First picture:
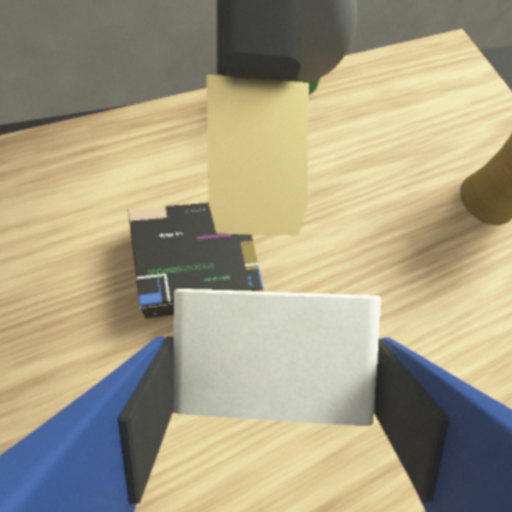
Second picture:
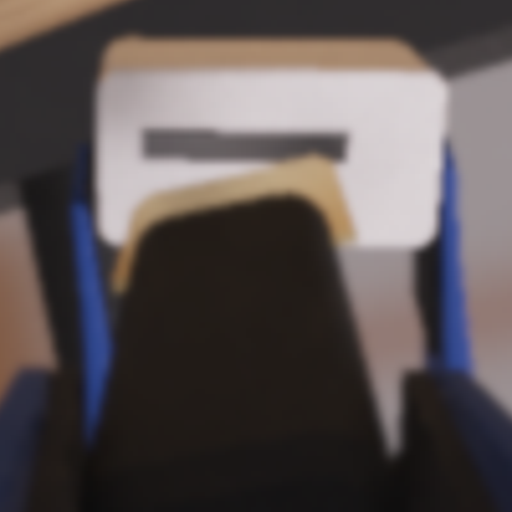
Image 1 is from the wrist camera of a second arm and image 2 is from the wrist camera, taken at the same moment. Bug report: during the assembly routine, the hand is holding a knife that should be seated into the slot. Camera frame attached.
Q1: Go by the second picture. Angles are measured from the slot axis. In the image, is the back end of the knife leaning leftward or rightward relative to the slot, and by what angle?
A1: Leftward, 2°

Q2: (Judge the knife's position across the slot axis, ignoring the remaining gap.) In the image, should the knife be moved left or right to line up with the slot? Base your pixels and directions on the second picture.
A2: Right

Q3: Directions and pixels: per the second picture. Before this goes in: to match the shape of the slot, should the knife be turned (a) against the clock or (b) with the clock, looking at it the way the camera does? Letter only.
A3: b

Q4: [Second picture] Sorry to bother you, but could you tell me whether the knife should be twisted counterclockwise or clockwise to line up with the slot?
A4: Clockwise
